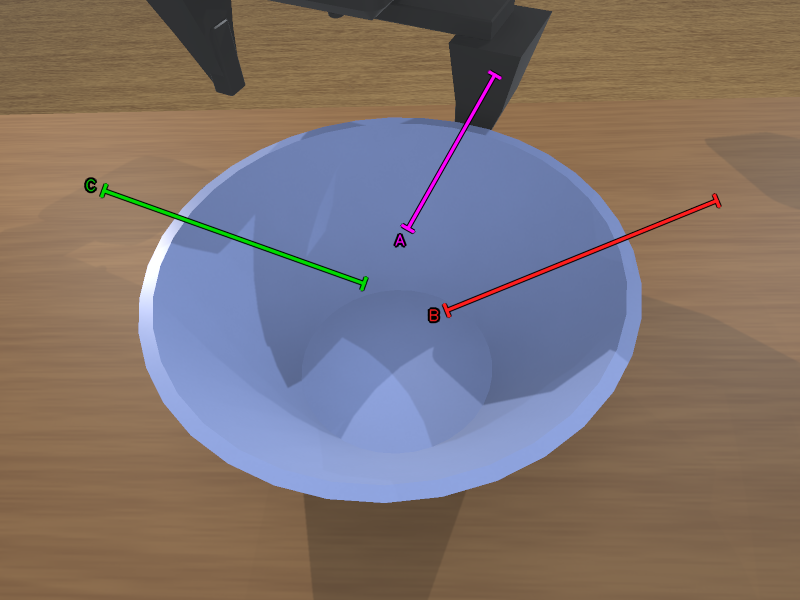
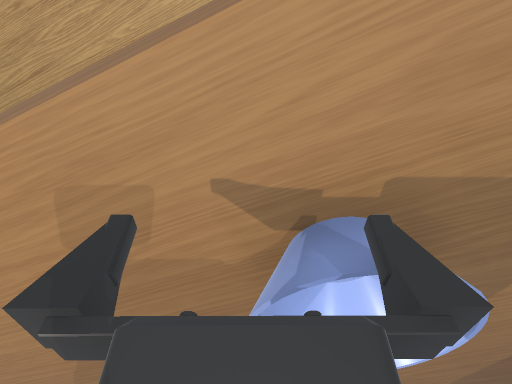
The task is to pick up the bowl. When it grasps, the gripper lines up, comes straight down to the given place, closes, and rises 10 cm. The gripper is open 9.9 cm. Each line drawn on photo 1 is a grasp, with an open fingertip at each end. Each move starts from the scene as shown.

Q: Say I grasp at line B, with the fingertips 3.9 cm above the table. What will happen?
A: It swings in the fingers, since they grip too far from its center of mass.

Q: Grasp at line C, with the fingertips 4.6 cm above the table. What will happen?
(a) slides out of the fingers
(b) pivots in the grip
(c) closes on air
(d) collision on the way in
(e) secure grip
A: b

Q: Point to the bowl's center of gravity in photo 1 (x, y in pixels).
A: (393, 326)
